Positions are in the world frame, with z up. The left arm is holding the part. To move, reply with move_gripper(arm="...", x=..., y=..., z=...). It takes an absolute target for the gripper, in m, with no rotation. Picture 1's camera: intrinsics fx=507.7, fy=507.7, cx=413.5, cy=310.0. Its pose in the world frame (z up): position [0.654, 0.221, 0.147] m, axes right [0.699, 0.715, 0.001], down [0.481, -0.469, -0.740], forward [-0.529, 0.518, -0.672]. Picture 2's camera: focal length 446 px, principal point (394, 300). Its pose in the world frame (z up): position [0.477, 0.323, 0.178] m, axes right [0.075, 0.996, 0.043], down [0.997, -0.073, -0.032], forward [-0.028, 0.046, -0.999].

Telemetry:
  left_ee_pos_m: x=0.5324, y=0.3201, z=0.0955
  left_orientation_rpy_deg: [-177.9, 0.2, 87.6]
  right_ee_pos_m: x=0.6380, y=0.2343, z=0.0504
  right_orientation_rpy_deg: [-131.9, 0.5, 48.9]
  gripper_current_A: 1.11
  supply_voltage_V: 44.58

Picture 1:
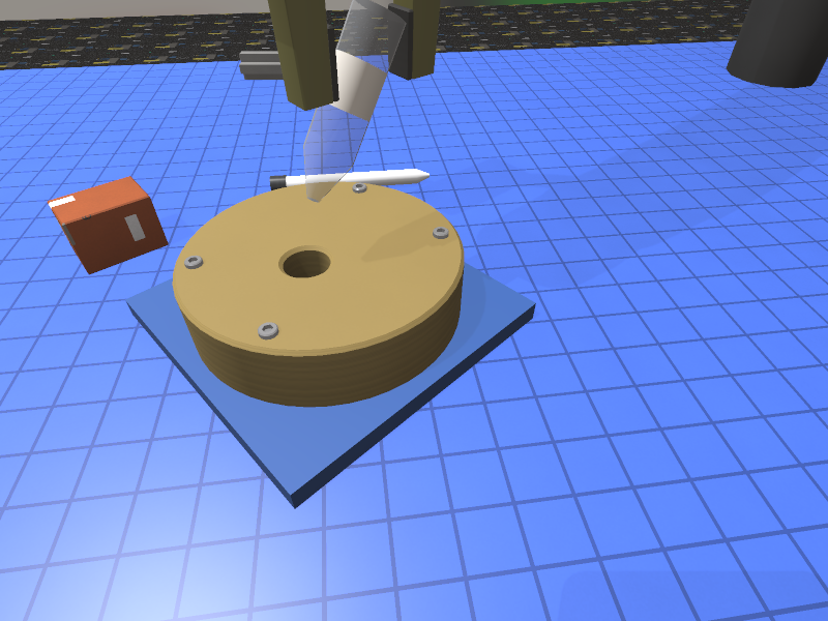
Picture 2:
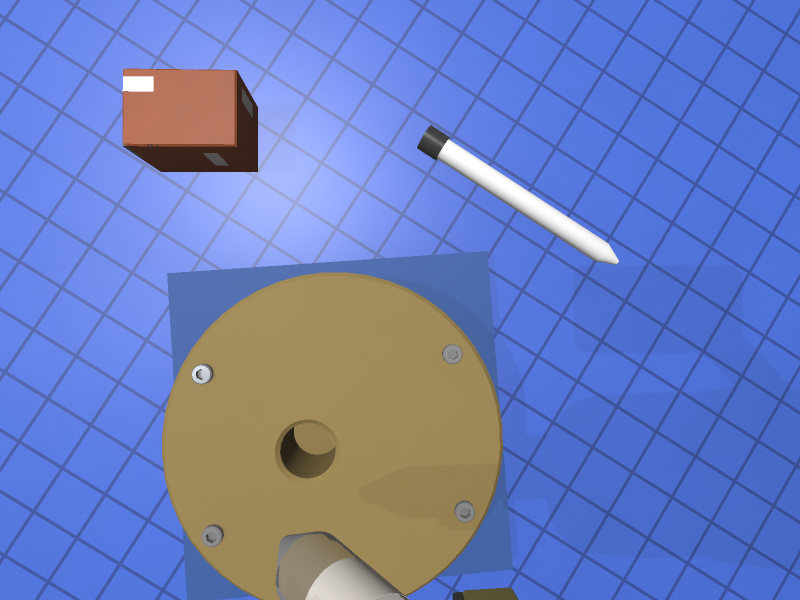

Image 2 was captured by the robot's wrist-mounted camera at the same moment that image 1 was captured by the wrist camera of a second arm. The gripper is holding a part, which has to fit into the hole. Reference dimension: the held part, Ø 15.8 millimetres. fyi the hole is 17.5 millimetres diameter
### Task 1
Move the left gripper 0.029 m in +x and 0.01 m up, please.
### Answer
move_gripper(arm="left", x=0.5614, y=0.3201, z=0.1055)
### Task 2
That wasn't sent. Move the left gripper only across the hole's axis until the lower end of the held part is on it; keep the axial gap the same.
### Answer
move_gripper(arm="left", x=0.5198, y=0.3212, z=0.0955)
